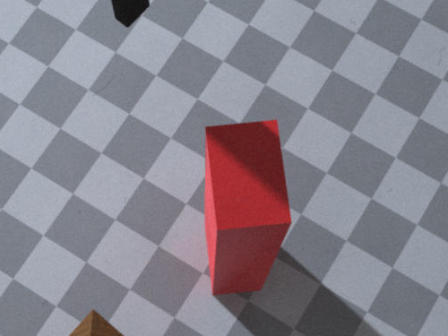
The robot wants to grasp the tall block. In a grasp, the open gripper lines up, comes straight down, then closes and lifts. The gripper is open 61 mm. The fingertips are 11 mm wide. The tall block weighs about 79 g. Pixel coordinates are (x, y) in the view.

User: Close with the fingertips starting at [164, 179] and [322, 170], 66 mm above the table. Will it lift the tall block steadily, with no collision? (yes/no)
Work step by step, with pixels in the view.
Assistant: Way in: clear.
The fingers overlap it by 47 mm from their tips.
Width at the pads: 23 mm
Once gripped, the pads press on it head-on.
Weight: about 79 g
Center of mass: [238, 224], 16 mm horizontally from the middle of where it's gripped
The pads can hold that.
Answer: yes
